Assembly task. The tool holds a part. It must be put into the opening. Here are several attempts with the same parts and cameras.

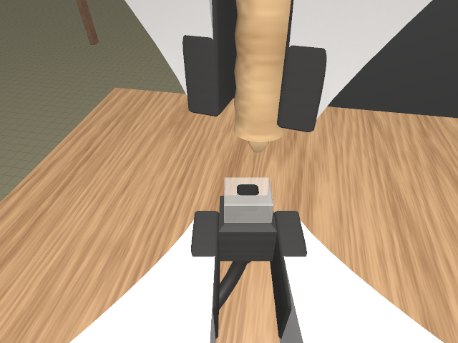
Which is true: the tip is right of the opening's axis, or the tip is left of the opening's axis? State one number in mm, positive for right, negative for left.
1.9
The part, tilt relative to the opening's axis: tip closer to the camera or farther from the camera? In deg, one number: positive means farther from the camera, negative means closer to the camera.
-1
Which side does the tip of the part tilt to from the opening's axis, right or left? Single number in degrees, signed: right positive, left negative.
0
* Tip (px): (257, 150)
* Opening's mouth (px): (247, 189)
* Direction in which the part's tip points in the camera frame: [0.00, 0.79, 0.61]
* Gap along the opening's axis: 10.8 mm

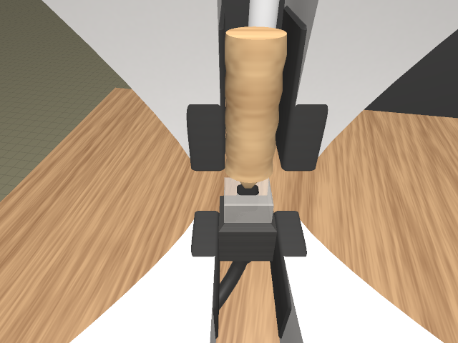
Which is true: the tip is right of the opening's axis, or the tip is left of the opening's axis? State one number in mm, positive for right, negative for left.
0.0
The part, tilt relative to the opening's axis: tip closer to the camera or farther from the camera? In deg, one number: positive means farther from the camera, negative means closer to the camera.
0
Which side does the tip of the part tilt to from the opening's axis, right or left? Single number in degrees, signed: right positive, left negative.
0
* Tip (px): (247, 186)
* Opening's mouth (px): (247, 189)
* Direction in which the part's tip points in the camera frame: [0.00, 0.79, 0.62]
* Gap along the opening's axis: 1.2 mm

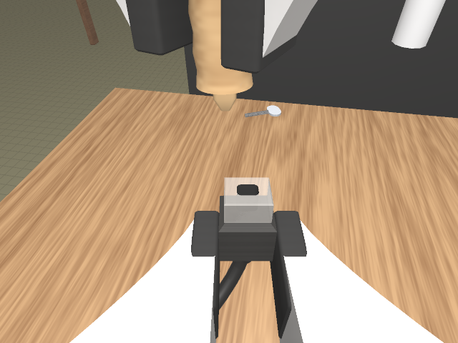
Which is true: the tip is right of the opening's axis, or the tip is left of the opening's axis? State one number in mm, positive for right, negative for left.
-6.0
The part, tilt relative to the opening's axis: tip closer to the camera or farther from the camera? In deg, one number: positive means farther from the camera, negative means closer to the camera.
0
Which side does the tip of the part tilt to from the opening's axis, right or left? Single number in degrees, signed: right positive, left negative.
2
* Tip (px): (225, 109)
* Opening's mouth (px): (247, 189)
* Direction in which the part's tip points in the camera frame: [0.03, 0.79, 0.62]
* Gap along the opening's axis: 22.4 mm

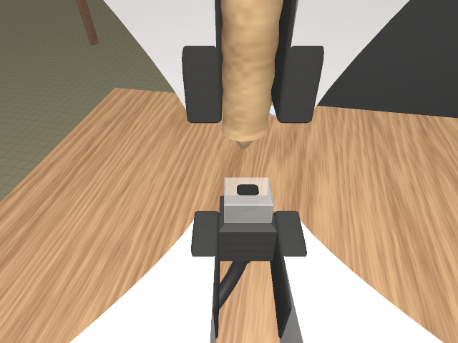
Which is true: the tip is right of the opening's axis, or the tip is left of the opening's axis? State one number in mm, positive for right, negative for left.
-1.5
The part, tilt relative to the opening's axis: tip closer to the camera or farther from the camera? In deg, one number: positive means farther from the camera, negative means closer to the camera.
4
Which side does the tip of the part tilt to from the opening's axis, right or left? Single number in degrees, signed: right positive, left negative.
-1
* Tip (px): (244, 146)
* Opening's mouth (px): (247, 189)
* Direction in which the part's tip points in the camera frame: [-0.01, 0.74, 0.68]
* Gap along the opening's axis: 9.7 mm

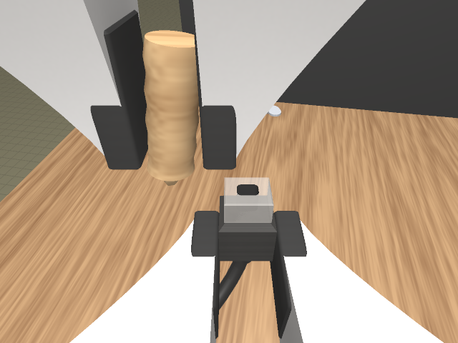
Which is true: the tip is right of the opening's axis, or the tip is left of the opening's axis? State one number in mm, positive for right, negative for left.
-20.8
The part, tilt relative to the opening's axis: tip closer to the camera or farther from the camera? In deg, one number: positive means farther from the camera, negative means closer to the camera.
2
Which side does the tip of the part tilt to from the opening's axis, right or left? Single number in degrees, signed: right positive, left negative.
-8
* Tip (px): (170, 183)
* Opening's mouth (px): (247, 189)
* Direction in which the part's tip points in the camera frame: [-0.15, 0.76, 0.63]
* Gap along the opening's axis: 0.3 mm

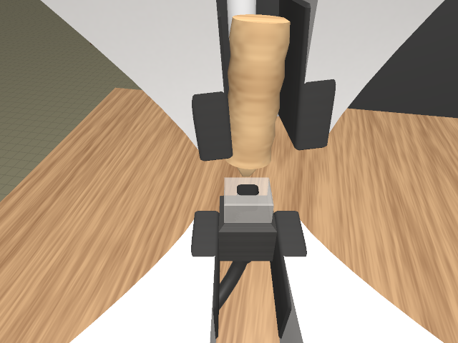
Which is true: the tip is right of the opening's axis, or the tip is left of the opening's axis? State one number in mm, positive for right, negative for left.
-0.7
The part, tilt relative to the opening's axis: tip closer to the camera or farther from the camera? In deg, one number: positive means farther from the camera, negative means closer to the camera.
-2
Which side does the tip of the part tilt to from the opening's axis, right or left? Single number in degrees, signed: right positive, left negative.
-2
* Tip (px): (245, 175)
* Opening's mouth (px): (247, 189)
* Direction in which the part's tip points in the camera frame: [-0.05, 0.81, 0.59]
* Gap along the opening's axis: 2.9 mm

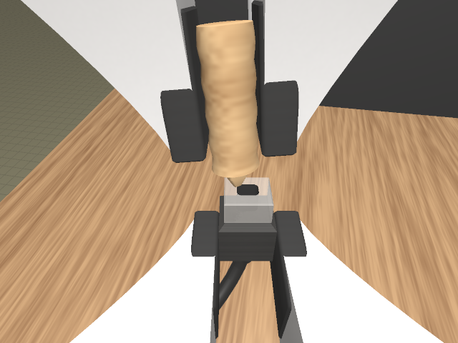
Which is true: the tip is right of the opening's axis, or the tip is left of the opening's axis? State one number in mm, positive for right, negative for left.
-2.9
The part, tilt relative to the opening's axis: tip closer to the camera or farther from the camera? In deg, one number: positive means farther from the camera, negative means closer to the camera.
-7
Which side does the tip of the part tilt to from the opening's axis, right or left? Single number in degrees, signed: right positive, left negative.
5
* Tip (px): (237, 184)
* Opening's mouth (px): (247, 189)
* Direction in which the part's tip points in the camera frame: [0.08, 0.85, 0.52]
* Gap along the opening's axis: 2.4 mm

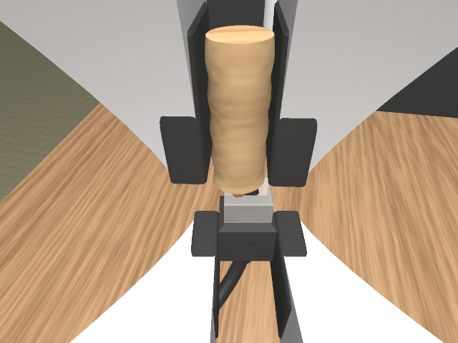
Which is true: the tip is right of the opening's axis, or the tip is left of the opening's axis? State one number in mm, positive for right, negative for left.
-2.3
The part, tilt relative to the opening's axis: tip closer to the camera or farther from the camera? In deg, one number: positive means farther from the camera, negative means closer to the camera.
3
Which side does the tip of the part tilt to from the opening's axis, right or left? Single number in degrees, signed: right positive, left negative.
1
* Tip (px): (238, 195)
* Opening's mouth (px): (247, 189)
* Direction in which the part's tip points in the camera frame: [0.02, 0.75, 0.66]
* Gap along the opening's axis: 2.6 mm
